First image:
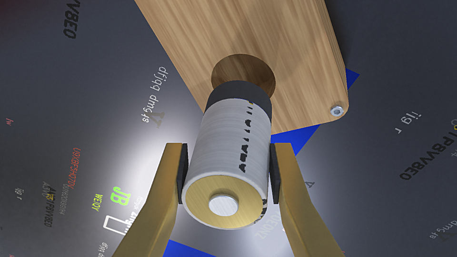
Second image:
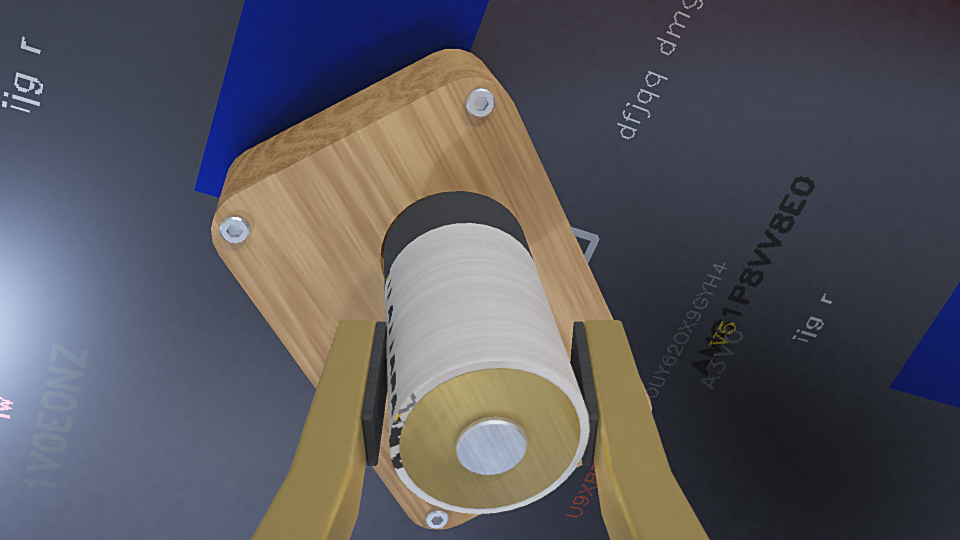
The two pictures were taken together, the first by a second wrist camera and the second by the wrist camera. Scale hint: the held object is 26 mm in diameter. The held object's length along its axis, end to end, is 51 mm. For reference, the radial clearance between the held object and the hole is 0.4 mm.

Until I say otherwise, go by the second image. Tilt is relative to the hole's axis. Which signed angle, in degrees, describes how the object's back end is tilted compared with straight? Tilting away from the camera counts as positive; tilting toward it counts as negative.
+2.4°

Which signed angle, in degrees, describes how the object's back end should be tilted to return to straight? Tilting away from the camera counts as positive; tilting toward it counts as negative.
-2.4°

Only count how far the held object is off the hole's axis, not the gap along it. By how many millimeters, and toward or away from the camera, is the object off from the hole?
4.9 mm toward the camera.

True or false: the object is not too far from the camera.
True

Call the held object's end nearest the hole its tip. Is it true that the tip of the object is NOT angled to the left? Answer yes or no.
yes
